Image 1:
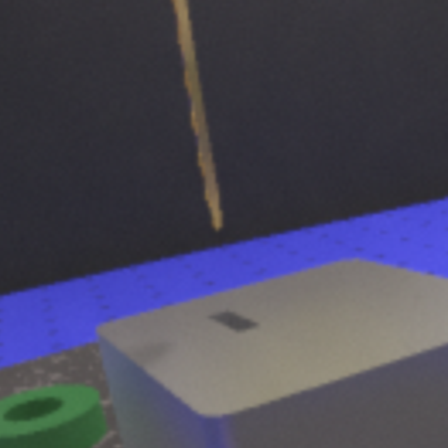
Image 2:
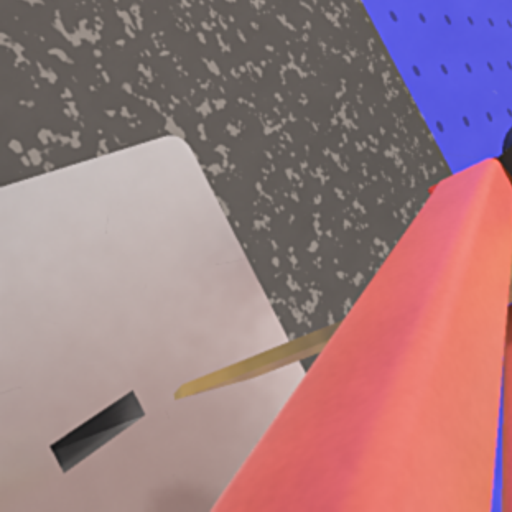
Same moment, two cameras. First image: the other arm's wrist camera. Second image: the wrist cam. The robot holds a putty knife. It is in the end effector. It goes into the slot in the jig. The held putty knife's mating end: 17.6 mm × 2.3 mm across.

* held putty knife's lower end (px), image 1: x=217, y=225
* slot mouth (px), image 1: x=233, y=320
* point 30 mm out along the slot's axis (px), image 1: x=211, y=202
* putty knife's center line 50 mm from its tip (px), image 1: x=182, y=19
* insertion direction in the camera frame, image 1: [0.15, 0.96, 0.23]
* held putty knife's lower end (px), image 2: x=190, y=392
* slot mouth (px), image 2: x=100, y=429
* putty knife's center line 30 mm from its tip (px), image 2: x=305, y=347
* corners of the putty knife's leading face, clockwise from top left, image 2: x=173, y=394, x=205, y=385, x=206, y=391, x=174, y=400
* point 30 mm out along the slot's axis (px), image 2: x=204, y=388
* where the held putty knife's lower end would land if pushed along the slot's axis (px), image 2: x=107, y=425
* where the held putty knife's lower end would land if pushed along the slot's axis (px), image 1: x=235, y=322
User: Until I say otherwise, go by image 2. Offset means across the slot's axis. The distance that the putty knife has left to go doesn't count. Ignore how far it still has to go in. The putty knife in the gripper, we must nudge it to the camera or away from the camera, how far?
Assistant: To the camera, 1.8 mm.
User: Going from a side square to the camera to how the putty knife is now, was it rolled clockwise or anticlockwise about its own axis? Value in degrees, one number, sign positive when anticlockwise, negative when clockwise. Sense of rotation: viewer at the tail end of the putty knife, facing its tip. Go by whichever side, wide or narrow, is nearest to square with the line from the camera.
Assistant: -5
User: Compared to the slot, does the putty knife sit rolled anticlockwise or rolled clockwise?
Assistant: clockwise
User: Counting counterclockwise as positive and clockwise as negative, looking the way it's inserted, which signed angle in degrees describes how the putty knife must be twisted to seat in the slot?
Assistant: 17°
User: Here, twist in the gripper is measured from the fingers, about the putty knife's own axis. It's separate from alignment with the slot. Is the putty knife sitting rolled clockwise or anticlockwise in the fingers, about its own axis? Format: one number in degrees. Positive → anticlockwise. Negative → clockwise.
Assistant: -27
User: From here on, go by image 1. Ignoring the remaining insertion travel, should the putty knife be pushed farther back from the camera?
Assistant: Yes.
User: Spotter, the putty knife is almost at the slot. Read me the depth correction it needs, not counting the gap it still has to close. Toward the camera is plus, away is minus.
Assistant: -1.8 mm
